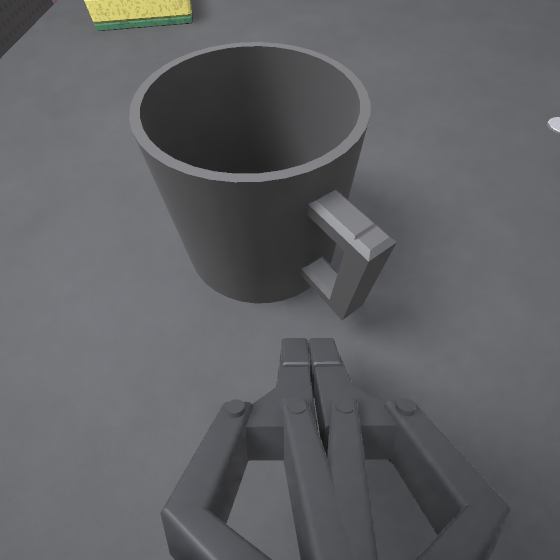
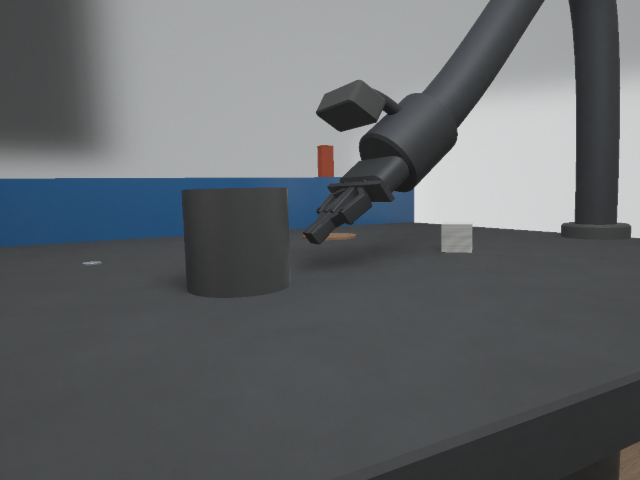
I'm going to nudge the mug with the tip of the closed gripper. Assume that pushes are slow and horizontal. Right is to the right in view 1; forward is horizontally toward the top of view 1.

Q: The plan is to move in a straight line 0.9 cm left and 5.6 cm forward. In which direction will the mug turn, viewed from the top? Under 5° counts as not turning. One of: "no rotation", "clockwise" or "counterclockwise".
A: no rotation
